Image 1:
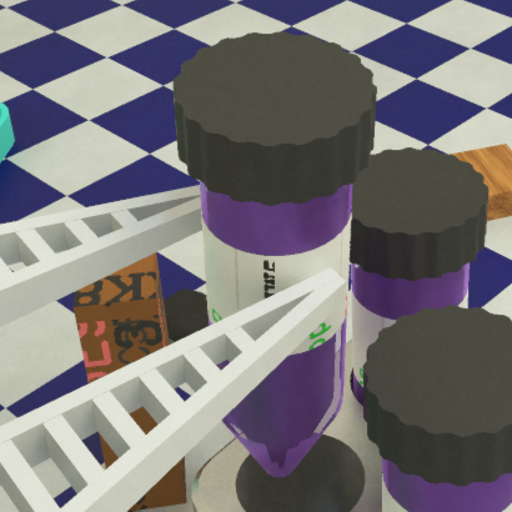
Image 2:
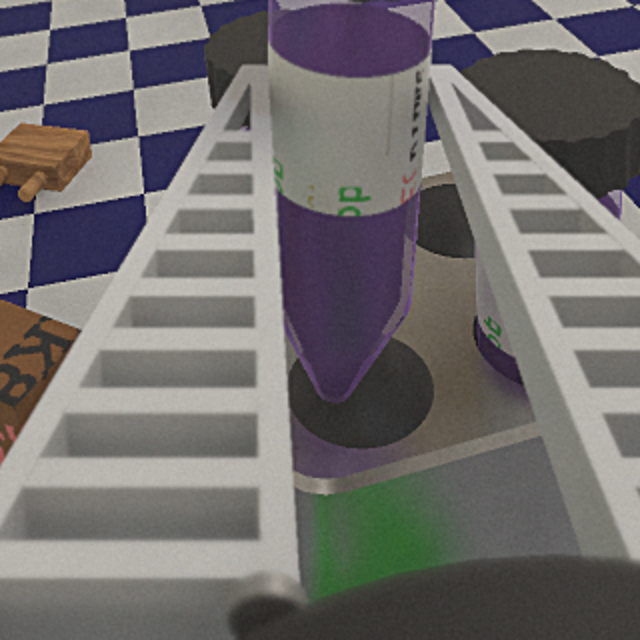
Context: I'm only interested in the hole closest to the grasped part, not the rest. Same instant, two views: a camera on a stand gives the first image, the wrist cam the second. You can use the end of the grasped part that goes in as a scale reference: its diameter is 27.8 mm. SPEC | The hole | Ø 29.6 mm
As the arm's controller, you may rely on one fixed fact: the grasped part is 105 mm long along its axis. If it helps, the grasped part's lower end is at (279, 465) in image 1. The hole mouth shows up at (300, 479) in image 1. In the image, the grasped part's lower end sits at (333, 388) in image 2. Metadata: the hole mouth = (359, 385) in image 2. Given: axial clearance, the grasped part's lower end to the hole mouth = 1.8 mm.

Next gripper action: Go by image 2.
Swing the grasped part's top 5.8° left, pivoting on its tip. Shift the grasped part 5 mm right and 2 mm away from the camera. Then guide it straight in.

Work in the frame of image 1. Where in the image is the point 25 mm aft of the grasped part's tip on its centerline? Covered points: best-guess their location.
(278, 393)

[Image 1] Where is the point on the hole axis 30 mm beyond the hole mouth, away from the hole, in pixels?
(294, 383)

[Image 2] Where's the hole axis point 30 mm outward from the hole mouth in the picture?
(350, 263)

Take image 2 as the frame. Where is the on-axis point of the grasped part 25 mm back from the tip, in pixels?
(338, 287)

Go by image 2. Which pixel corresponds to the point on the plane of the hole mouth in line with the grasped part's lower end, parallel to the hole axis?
(334, 395)

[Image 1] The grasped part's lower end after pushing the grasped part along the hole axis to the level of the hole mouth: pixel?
(280, 470)

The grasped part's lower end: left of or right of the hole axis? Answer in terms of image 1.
left

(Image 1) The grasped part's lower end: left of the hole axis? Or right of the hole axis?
left
